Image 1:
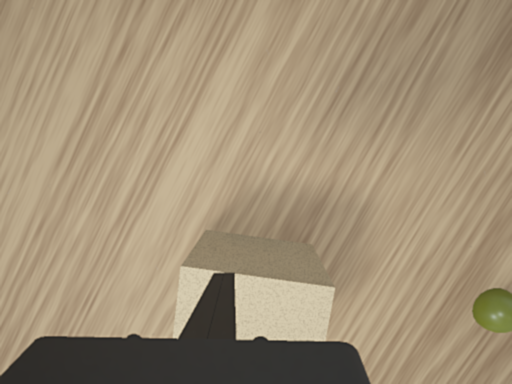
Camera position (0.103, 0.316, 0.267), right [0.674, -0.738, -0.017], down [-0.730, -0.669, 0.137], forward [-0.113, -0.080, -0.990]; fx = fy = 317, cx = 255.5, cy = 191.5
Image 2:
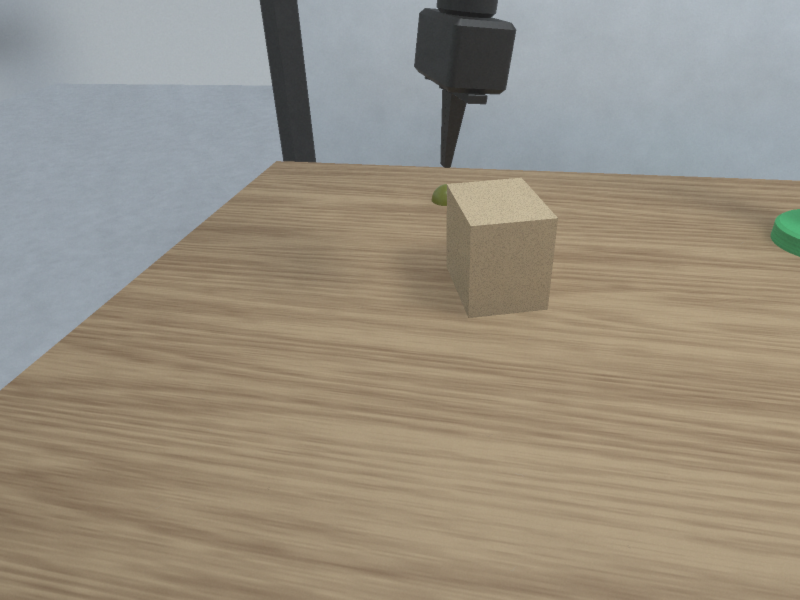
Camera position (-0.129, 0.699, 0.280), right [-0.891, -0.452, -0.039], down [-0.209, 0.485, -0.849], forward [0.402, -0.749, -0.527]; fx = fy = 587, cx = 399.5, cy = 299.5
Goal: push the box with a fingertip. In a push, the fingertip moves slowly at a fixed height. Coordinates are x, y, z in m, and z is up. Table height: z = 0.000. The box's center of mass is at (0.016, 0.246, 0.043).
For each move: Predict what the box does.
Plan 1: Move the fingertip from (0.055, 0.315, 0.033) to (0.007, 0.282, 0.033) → It slides, and turns counterclockwise by about 25° (seen from above).
